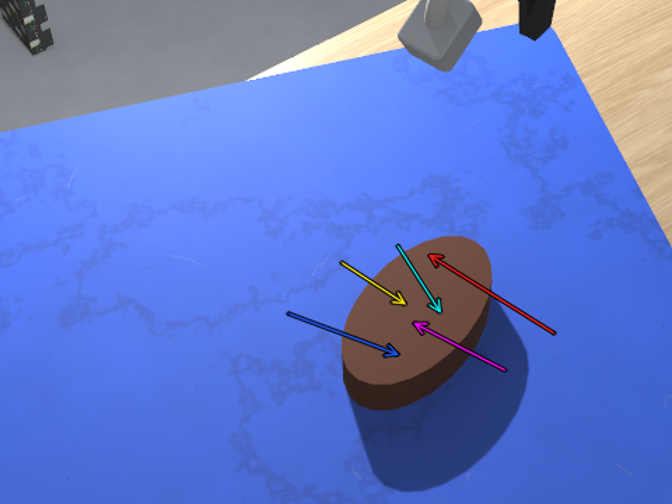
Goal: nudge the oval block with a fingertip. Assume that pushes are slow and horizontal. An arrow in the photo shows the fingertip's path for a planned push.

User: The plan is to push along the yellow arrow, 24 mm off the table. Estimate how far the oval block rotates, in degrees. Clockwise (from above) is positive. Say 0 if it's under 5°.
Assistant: 0
